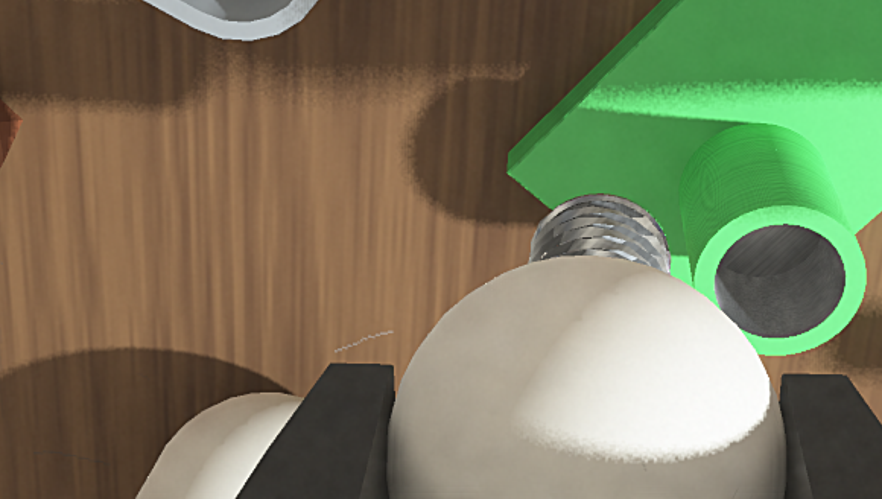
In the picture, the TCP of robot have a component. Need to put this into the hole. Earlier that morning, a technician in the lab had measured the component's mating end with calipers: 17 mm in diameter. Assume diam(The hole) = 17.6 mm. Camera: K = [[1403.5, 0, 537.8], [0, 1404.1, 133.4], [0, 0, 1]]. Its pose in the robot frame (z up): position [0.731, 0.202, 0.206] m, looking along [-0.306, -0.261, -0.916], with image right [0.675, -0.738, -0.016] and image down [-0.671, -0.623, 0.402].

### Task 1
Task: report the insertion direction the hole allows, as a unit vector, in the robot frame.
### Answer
[0.00, 0.00, -1.00]
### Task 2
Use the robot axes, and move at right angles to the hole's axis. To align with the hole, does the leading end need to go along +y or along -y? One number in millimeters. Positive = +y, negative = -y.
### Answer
-27
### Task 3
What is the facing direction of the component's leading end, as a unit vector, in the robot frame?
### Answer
[0.06, -0.03, -1.00]
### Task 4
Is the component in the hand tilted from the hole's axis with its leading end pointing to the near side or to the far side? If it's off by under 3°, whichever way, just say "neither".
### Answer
neither
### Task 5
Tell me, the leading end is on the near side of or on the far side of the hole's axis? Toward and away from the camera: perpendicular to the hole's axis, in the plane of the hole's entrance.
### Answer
Near side
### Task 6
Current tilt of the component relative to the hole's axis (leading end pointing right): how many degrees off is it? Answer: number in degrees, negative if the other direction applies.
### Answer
+3.7
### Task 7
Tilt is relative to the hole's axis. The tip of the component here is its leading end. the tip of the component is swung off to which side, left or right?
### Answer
right
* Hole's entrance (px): (779, 282)
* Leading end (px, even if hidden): (600, 252)
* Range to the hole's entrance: 19.2 cm
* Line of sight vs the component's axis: 29.6°
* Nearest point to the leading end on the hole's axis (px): (798, 348)
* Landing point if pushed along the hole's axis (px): (597, 192)
